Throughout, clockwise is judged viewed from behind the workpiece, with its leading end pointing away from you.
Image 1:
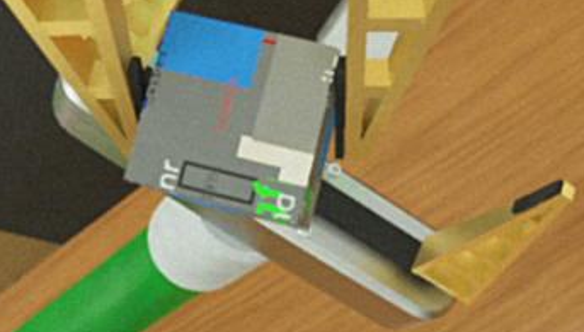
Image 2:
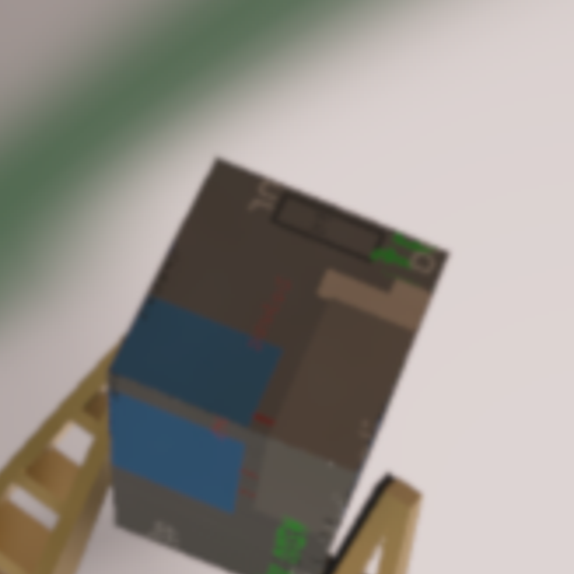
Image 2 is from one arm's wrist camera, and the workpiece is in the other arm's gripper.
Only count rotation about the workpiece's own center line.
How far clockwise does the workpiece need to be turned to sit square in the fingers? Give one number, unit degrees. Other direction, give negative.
-14
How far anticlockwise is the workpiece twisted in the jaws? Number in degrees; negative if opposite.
-14
